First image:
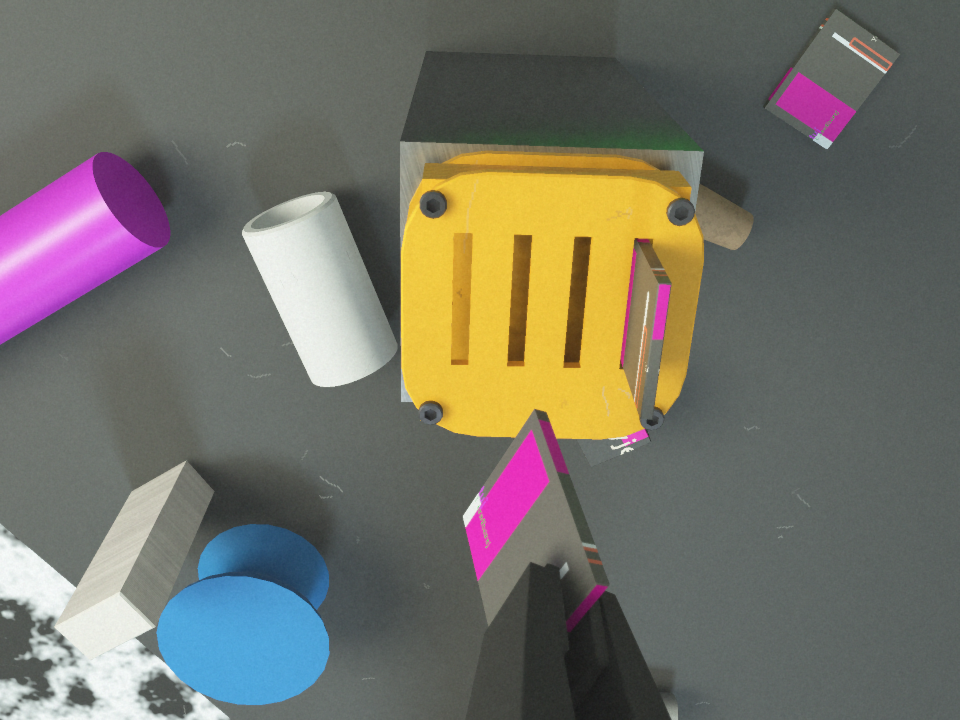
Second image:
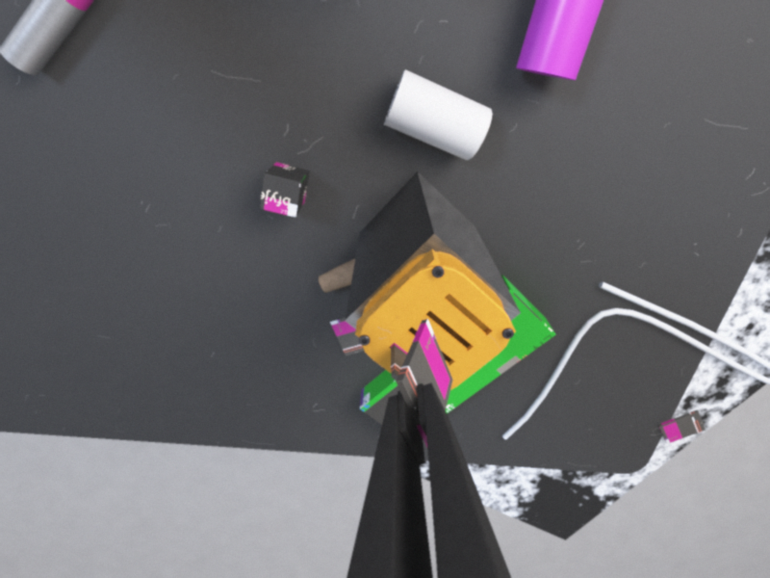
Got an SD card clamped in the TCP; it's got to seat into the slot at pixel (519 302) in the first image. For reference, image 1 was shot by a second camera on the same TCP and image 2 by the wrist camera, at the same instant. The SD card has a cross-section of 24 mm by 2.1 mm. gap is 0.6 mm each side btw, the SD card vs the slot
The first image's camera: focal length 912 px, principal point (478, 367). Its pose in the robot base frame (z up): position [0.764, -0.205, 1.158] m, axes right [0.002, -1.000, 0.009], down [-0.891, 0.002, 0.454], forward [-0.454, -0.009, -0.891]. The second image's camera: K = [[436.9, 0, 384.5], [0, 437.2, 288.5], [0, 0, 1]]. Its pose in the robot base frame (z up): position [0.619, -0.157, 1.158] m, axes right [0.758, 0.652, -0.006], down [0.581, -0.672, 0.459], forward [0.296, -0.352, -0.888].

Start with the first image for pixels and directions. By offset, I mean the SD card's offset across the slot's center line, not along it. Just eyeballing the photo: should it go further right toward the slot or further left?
It should go further right.
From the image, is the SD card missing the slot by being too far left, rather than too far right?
Yes
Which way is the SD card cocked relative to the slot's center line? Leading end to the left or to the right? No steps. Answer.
left
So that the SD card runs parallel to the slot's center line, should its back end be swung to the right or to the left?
left
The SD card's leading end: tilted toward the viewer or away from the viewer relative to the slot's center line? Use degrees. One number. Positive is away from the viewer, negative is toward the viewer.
-13.5
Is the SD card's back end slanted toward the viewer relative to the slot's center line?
no
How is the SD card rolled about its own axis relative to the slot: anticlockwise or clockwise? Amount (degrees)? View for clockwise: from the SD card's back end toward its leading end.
clockwise, 23.8°
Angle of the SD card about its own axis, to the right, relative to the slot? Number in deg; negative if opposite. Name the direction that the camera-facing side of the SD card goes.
23.8
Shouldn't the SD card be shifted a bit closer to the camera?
Yes
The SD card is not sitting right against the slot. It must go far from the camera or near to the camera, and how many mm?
Near to the camera, by 13.8 mm.
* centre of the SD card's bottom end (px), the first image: (502, 465)
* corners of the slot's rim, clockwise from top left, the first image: (514, 234), (533, 235), (524, 366), (507, 366)
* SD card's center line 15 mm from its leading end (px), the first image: (524, 540)
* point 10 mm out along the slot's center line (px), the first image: (522, 326)
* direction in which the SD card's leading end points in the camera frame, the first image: [-0.19, -0.63, 0.76]
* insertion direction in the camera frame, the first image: [-0.01, -0.45, 0.89]
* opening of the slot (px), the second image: (449, 331)
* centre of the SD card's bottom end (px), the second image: (437, 350)
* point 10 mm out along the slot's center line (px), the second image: (452, 345)
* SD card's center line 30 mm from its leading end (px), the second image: (417, 412)
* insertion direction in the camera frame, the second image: [0.01, -0.46, 0.89]
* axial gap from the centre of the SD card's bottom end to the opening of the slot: 30.2 mm
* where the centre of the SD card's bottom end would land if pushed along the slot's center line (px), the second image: (429, 304)
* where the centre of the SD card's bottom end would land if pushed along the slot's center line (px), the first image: (497, 374)
